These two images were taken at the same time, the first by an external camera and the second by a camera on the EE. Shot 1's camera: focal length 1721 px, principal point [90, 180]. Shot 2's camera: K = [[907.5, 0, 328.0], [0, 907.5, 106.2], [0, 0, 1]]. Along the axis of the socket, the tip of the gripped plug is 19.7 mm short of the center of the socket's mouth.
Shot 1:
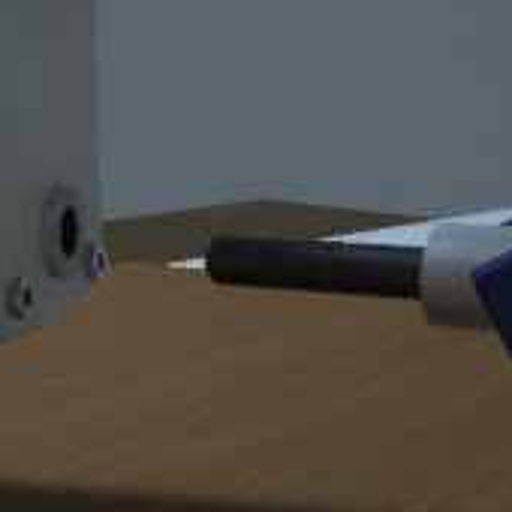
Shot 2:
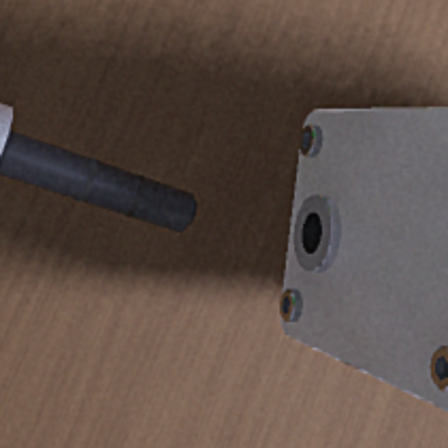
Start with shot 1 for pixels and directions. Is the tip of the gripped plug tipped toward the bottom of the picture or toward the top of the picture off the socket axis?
up
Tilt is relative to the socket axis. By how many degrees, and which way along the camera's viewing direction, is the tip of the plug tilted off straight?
12° away from the camera
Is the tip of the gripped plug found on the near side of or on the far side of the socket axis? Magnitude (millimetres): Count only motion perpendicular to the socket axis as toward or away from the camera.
0.5 mm to the near side
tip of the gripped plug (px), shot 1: [212, 258]
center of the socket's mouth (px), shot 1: [68, 231]
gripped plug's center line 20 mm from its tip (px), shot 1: [360, 269]
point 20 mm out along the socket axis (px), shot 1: [216, 235]
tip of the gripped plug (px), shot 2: [190, 214]
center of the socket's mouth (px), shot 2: [311, 232]
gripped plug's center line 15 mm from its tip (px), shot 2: [97, 183]
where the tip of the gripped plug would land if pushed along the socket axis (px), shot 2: [304, 225]
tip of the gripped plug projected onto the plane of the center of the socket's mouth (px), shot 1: [66, 254]
